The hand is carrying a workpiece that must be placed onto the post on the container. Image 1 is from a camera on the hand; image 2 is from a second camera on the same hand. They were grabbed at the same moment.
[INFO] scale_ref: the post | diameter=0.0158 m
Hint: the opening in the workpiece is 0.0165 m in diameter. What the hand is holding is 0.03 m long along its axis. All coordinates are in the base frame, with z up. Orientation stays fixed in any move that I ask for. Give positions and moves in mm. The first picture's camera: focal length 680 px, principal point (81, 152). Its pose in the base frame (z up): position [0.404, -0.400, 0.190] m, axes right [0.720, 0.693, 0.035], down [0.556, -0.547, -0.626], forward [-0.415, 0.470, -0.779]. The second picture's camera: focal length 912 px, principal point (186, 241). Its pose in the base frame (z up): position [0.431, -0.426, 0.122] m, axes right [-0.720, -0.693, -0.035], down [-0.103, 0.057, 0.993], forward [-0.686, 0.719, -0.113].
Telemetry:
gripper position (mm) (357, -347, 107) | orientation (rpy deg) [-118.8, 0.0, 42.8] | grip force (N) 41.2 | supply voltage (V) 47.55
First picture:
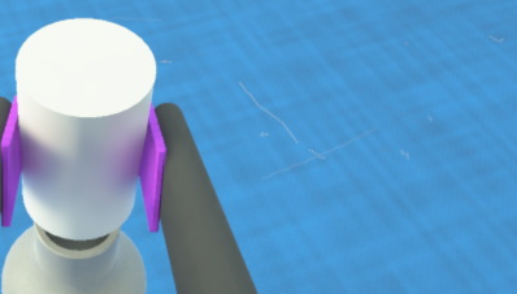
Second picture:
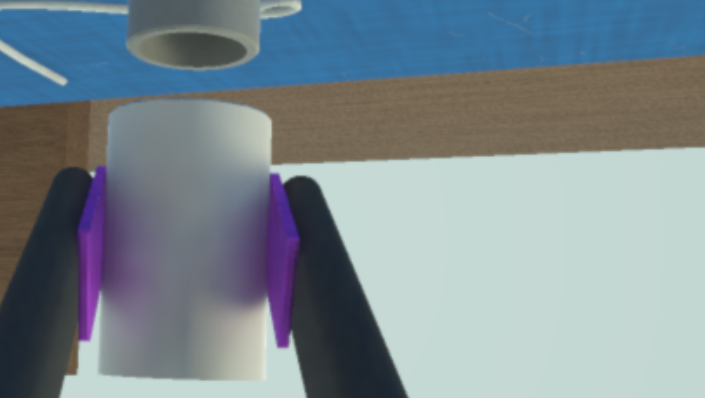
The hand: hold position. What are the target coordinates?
(357, -347, 107)
